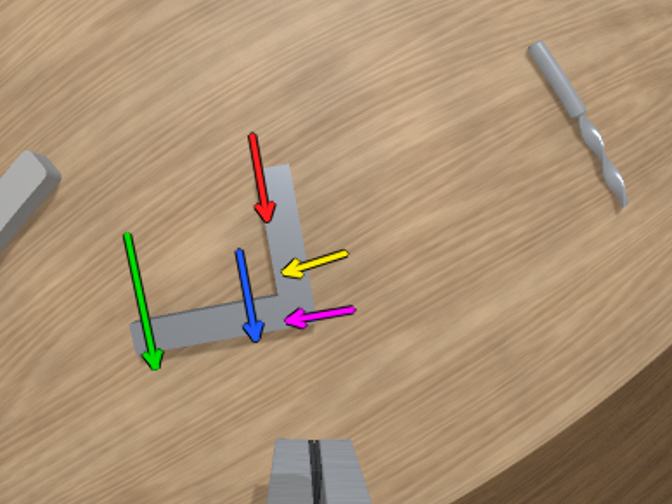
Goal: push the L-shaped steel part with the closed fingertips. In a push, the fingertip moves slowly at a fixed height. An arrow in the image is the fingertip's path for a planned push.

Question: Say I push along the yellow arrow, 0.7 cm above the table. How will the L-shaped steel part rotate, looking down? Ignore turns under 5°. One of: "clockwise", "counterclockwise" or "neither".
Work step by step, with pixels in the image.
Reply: The push goes from (345, 253) to (285, 272).
In the image, it goes mostly left.
The center of mass is at (246, 285).
The push's line passes through the center of mass.
Pushing left, through the center of mass, slides it with almost no turn.
Answer: neither
